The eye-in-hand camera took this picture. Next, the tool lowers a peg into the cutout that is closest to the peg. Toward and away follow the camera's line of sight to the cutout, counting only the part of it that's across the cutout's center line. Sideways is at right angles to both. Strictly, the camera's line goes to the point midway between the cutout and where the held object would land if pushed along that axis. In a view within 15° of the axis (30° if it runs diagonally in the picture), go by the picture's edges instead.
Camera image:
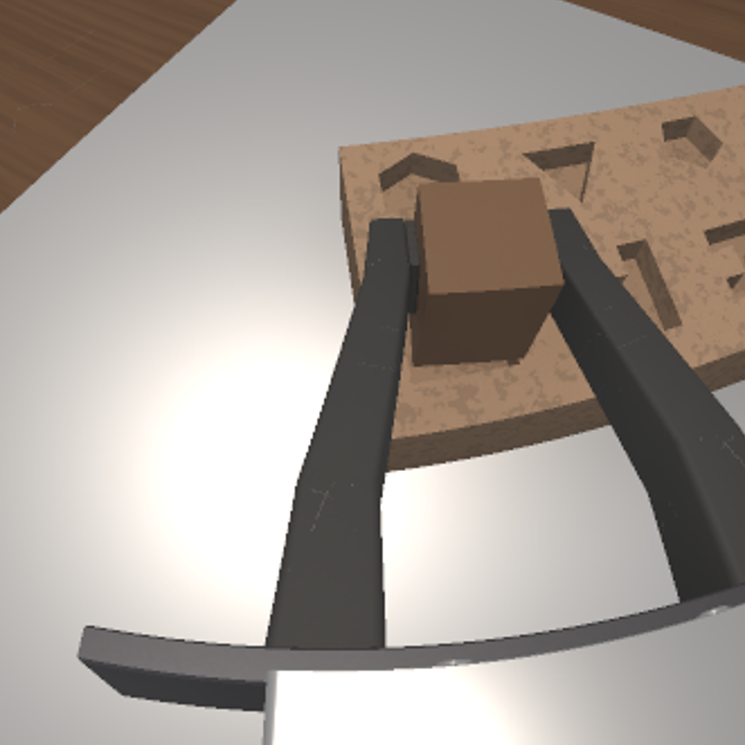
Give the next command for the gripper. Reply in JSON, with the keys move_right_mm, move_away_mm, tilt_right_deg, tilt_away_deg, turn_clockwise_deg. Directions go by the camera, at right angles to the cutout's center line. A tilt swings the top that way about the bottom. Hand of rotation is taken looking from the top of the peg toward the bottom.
{"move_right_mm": -1.1, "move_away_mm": -0.5, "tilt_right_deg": -1, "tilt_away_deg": 0, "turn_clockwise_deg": -7}

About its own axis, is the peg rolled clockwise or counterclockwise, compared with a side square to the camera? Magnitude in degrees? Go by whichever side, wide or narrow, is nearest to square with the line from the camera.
counterclockwise, 21.7°
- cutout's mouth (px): [455, 327]
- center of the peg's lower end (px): [463, 314]
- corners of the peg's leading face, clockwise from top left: [406, 271], [508, 265], [523, 358], [412, 366]
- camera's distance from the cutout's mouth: 19.1 cm
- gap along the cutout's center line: 7.3 mm
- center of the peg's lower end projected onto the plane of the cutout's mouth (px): [460, 326]
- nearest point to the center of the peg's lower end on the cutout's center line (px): [459, 315]
